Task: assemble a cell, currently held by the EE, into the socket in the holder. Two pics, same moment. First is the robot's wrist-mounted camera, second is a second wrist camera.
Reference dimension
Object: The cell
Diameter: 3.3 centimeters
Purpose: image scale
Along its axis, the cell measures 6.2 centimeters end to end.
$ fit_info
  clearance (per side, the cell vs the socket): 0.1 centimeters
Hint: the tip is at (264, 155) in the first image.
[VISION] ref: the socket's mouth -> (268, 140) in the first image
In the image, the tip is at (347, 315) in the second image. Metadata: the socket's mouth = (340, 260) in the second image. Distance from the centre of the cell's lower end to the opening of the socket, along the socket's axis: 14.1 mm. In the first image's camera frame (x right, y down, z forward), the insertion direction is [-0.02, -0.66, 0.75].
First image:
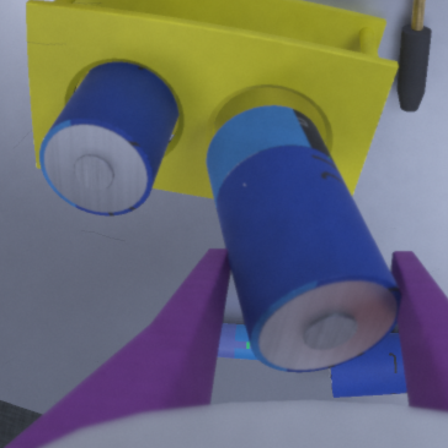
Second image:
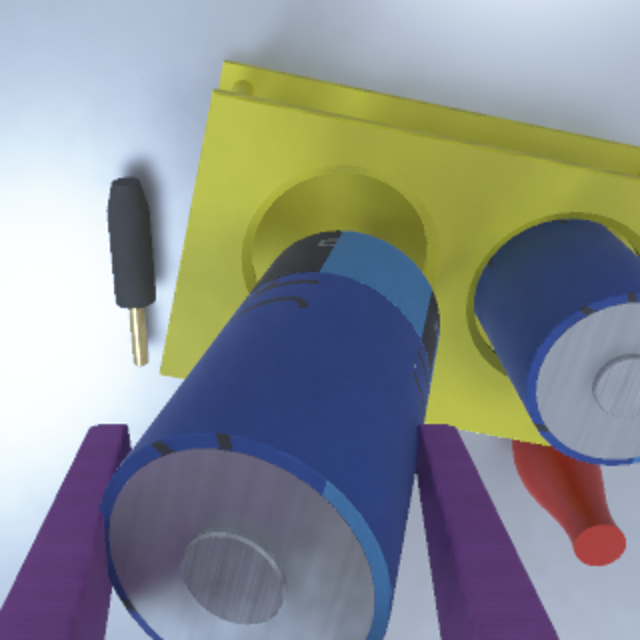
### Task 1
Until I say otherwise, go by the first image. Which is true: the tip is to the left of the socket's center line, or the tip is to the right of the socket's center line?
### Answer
Left
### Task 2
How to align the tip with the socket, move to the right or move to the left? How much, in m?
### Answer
Right, 0.001 m
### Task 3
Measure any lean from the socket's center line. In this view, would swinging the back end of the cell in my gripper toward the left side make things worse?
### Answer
No
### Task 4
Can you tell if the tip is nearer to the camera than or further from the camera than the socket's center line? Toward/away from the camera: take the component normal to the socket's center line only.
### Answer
Nearer
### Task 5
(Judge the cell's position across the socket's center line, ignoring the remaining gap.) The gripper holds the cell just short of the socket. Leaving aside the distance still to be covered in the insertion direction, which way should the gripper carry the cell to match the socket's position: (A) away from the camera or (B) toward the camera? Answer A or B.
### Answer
A
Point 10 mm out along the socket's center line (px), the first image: (266, 159)
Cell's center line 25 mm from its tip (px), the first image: (286, 213)
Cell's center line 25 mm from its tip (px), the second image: (314, 390)
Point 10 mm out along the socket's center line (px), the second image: (345, 282)
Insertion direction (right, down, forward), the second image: [0.00, -0.30, 0.95]
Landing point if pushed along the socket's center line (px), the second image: (340, 281)
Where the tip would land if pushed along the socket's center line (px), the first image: (268, 127)
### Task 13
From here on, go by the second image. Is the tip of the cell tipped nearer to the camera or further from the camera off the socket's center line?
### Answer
Further
